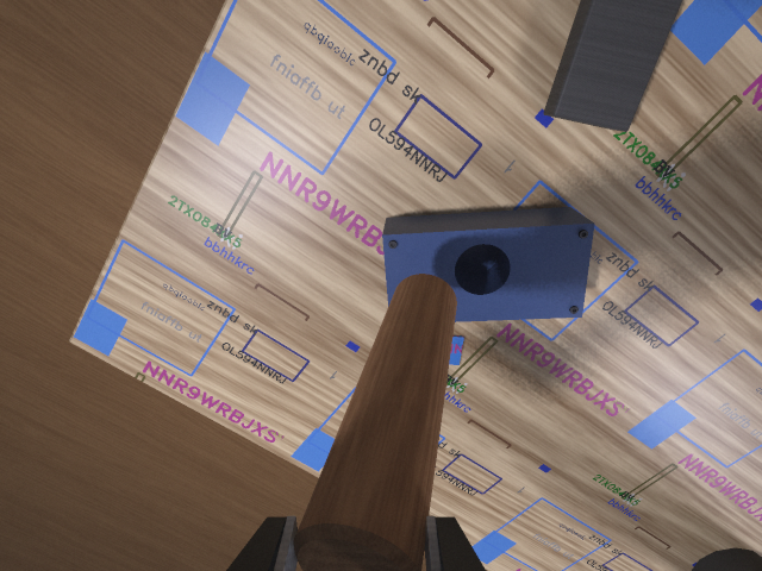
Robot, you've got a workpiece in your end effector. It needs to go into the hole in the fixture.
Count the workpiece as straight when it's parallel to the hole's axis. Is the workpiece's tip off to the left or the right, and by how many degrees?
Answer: The right, 10.4°
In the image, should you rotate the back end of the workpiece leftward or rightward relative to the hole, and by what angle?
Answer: Rightward, 10.4°
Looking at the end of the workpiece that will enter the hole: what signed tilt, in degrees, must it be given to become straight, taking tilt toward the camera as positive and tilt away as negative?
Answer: -2.2°
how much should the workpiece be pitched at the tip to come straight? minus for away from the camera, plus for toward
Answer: -2.2°
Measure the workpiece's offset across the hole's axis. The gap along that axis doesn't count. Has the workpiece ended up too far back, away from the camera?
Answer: No
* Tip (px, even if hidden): [425, 299]
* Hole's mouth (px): [482, 270]
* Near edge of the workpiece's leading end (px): [418, 275]
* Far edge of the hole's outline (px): [487, 294]
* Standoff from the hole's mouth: 38.9 mm
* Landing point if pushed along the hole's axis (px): [423, 268]
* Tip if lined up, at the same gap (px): [495, 301]
